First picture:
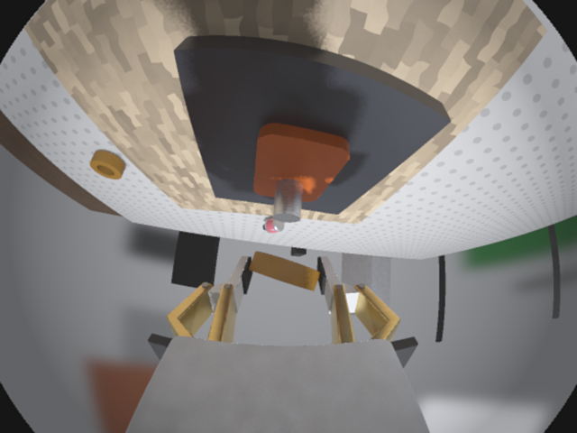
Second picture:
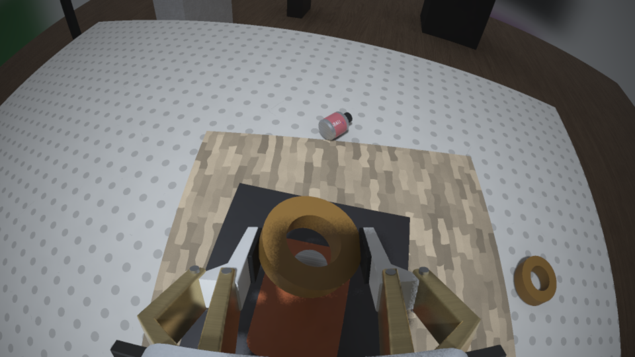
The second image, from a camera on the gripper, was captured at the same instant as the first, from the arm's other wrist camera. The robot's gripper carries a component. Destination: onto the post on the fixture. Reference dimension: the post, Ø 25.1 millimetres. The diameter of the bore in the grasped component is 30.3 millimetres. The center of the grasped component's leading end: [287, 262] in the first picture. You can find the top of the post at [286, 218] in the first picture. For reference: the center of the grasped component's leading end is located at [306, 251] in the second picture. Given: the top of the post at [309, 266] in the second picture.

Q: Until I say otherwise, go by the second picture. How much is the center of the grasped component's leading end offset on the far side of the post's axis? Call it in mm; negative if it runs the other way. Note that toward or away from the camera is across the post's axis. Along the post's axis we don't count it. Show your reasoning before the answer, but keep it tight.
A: The second picture: leading end at [306, 251], post at [309, 266]
The first picture: leading end at [287, 262], post at [286, 218]
Let g be the gap along the axis, d the offset away from the second picture's camera, and s the offset to the right in the second picture
s ≈ -3.3 mm
In the second picture it looks 8.0 mm out along the axis: 0.35 g + 0.93 d + 0.02 s = 8.0
In the first picture it looks 35.8 mm out along the axis: 0.95 g + 0.31 d - 0.02 s = 35.8
Solving: g = 39.7 mm, d = -6.3 mm
Answer: -6.3
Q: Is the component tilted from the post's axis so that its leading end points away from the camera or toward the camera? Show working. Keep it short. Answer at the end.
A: Leading end at [306, 251]
10 mm back along its center line: [311, 244]
If it were straight, that would be at [307, 244]
The difference has a component of 0.7 px away from the camera
At about 1.67 px/mm, that's 0.7 / 1.67 = 0.4 mm
Its back end leans asin(0.4 / 10) = 2° that way, so its leading end points toward the camera
Answer: toward
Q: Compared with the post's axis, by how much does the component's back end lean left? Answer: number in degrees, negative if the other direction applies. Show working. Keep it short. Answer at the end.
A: Leading end at [306, 251]
10 mm back along its center line: [311, 244]
If it were straight, that would be at [307, 244]
The difference has a component of 4.3 px right
At about 1.86 px/mm, that's 4.3 / 1.86 = 2.3 mm
Its back end leans asin(2.3 / 10) = 13° that way, so its leading end points left
Answer: -13
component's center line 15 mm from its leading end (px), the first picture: [281, 280]
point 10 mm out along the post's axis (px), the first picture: [285, 229]
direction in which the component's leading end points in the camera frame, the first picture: [0.31, -0.91, 0.27]
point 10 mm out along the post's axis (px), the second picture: [310, 260]
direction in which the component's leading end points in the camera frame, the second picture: [-0.31, 0.59, 0.75]
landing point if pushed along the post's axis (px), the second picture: [303, 273]
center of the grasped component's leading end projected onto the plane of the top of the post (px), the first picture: [291, 216]
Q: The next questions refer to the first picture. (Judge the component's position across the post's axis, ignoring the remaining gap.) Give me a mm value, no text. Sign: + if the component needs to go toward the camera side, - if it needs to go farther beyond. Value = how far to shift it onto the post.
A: -6.2
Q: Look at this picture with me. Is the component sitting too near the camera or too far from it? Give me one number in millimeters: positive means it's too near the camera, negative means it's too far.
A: +6.2 mm
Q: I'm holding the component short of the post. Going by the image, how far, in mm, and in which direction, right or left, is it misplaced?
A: 3.9 mm, right
